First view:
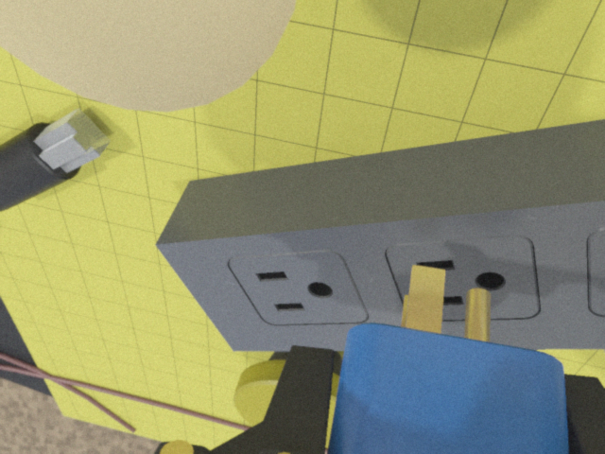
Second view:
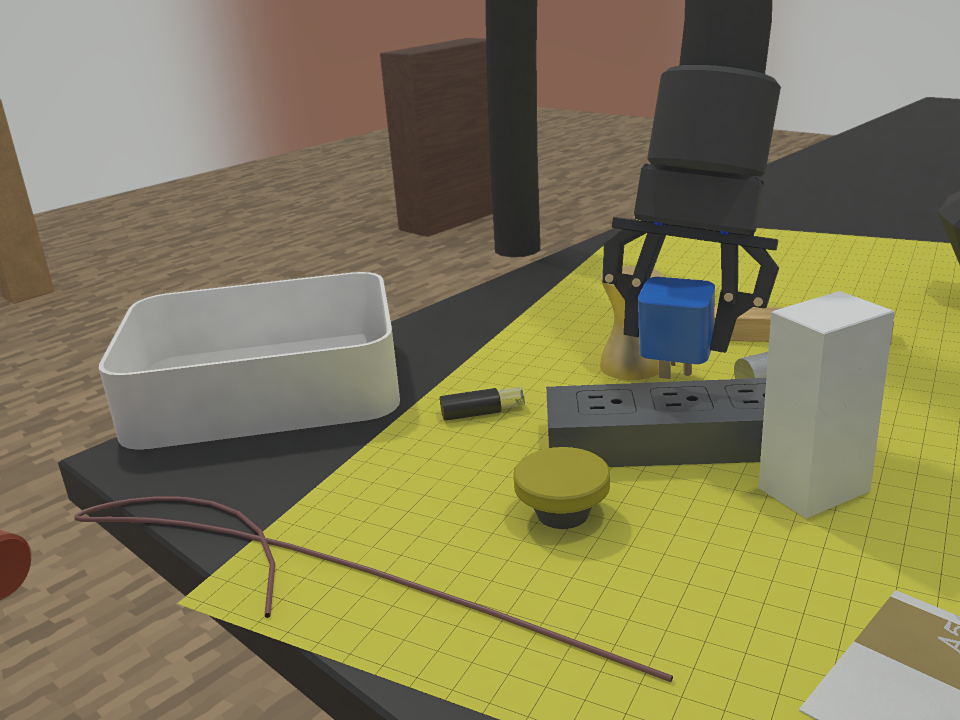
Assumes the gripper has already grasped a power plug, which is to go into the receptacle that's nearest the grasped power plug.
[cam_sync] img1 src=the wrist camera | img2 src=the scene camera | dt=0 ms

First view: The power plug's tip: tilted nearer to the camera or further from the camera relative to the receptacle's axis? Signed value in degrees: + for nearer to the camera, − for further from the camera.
10
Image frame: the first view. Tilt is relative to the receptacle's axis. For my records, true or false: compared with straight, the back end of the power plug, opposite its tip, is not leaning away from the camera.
False
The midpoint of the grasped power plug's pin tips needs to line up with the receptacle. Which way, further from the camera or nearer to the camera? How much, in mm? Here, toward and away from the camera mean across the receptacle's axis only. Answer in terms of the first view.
further, 11 mm
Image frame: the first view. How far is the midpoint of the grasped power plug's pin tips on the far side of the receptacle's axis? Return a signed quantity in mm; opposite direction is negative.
-11
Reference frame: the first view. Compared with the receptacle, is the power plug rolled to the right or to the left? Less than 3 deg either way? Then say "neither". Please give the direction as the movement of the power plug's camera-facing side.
right
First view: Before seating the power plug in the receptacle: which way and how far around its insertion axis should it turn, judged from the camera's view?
counterclockwise 20°
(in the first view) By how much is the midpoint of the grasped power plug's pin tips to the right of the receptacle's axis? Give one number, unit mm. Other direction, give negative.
-3
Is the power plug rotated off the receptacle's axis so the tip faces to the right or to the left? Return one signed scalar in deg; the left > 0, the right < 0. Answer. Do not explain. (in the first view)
-1
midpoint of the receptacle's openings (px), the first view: (463, 282)
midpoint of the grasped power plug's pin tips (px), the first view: (449, 287)
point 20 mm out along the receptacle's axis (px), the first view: (461, 358)
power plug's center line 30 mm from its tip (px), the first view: (439, 437)
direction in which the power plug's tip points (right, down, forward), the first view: [0.20, -0.81, 0.55]
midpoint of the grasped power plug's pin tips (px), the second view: (676, 372)
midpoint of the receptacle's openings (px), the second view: (681, 398)
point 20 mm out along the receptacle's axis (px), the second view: (682, 365)
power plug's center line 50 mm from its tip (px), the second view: (676, 295)
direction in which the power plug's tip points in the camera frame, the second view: [0.12, 0.82, 0.56]
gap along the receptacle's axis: 10 mm
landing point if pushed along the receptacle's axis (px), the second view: (676, 389)
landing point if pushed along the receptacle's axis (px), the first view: (450, 249)
